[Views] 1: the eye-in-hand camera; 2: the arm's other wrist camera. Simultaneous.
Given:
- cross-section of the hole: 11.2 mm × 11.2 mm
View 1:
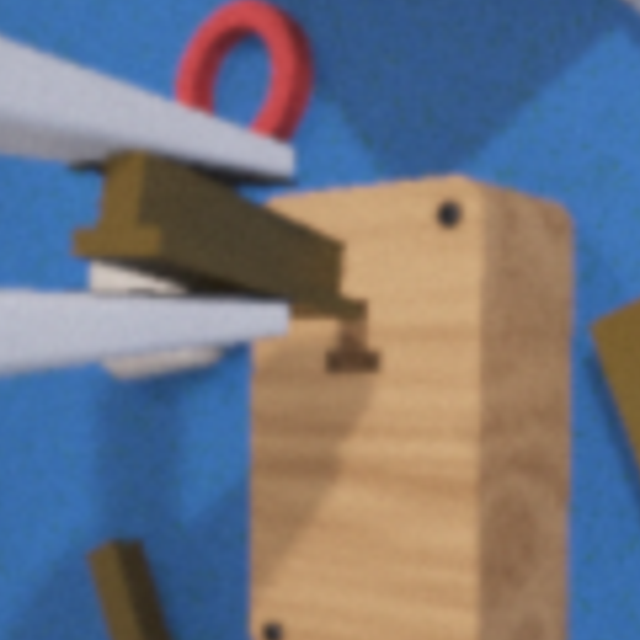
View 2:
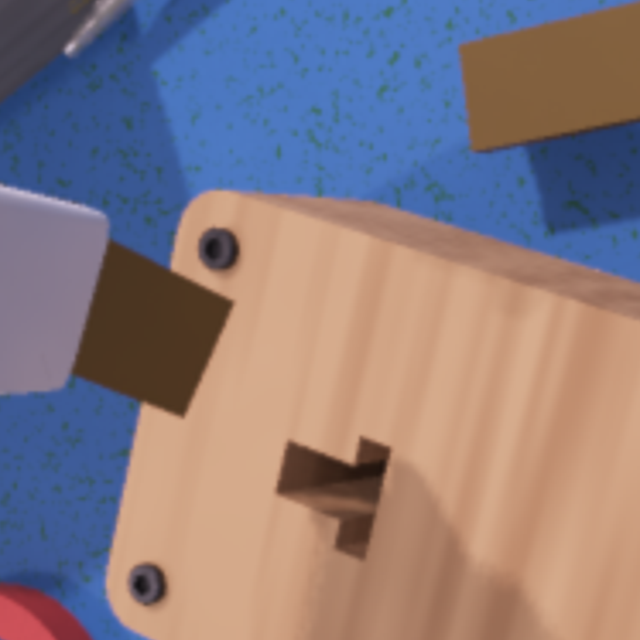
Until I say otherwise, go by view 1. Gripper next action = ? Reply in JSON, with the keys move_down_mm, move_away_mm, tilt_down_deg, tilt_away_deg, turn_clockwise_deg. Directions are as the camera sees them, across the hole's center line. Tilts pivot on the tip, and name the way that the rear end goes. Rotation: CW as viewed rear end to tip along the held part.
{"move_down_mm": 7.4, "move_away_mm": 12.1, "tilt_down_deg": 6, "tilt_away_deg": 16, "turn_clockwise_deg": -2}
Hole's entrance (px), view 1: [353, 336]
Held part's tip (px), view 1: [325, 281]
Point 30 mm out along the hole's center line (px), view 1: [208, 327]
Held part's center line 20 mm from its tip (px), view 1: [254, 254]
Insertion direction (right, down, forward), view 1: [0.53, 0.02, 0.85]
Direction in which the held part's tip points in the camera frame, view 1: [0.26, 0.09, 0.96]
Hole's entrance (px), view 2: [328, 485]
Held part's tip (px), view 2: [164, 341]
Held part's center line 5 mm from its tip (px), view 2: [127, 324]
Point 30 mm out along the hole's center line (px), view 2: [119, 521]
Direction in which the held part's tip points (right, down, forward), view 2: [0.48, 0.21, 0.85]
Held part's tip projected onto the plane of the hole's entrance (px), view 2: [304, 335]
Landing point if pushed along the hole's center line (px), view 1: [420, 293]
